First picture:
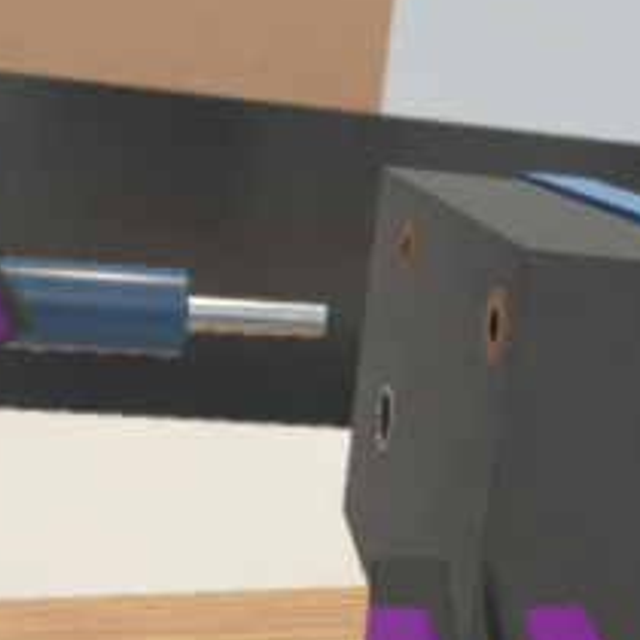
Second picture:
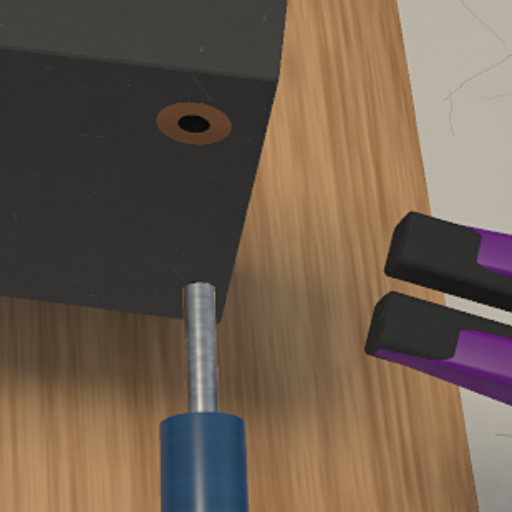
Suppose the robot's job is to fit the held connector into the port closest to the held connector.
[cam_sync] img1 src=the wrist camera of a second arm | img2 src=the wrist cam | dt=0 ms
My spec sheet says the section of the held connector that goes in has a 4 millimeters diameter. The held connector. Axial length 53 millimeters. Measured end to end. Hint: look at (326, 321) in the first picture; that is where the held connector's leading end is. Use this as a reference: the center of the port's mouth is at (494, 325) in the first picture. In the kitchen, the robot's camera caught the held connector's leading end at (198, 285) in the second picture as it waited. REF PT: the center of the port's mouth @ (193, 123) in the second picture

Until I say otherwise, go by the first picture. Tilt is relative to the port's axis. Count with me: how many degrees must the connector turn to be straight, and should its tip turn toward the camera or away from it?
8 degrees, toward the camera.

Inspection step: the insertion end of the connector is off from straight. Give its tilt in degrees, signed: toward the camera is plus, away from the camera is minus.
-8°

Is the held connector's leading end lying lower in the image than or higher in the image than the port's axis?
Lower

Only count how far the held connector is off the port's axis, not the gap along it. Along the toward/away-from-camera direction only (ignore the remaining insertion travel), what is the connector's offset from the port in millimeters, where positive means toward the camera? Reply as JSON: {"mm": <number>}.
{"mm": 3.0}

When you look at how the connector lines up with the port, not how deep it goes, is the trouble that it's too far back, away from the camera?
No
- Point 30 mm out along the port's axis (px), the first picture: (262, 305)
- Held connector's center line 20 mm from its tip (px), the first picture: (164, 311)
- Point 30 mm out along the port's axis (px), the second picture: (164, 338)
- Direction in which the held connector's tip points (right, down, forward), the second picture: [0.00, -0.94, 0.33]
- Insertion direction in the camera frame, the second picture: [0.14, -0.94, 0.32]
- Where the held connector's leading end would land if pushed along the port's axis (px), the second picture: (218, 129)
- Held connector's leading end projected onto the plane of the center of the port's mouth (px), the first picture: (499, 335)
